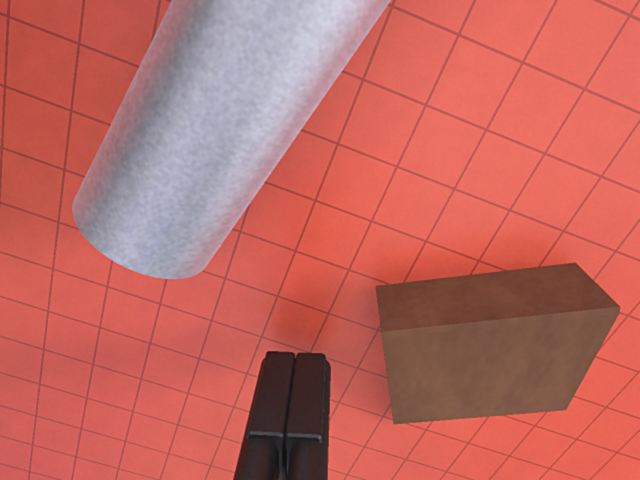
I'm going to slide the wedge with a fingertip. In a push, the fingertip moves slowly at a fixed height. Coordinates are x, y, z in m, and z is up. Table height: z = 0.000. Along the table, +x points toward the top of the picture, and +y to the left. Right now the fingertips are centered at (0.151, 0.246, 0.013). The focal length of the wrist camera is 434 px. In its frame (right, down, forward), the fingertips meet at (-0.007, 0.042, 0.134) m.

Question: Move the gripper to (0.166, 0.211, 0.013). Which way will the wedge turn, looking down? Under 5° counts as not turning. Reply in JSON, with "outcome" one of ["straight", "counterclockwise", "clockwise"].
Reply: {"outcome": "clockwise"}

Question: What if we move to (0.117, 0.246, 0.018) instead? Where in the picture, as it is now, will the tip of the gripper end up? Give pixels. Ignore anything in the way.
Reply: (297, 465)

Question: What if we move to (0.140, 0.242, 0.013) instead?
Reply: (308, 403)
